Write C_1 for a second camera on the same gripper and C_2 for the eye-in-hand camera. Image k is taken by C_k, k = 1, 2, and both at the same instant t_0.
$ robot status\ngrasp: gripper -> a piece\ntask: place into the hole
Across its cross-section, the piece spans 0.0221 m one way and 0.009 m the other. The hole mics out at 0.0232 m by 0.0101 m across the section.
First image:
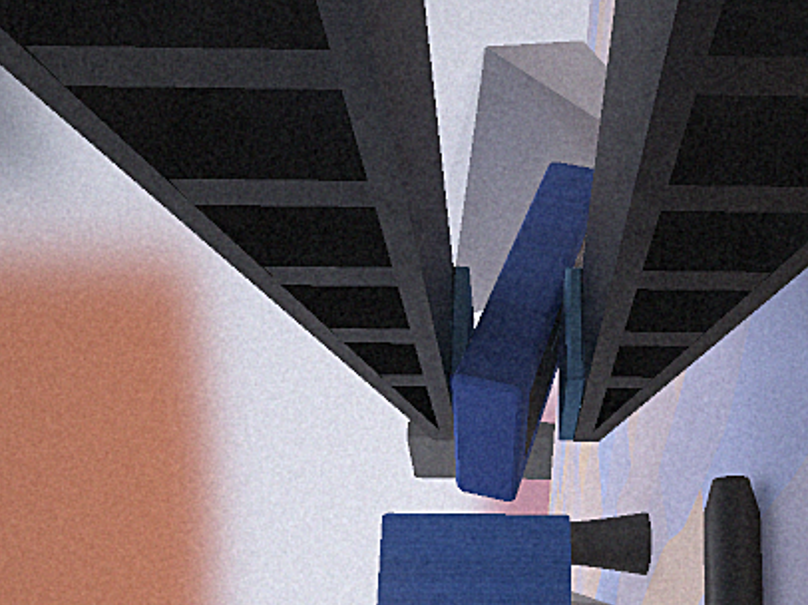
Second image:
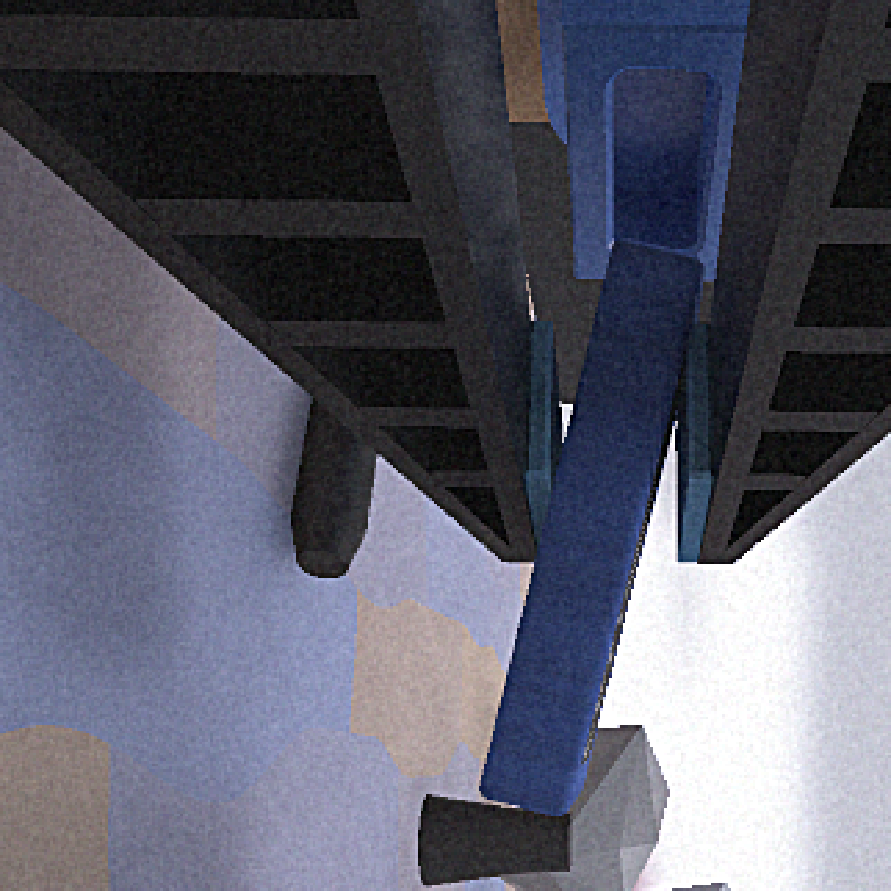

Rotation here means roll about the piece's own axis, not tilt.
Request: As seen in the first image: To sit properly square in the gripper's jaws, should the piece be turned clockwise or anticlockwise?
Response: Anticlockwise
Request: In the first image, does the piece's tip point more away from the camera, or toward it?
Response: Toward
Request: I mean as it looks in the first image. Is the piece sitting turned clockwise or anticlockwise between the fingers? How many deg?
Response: 2 degrees clockwise
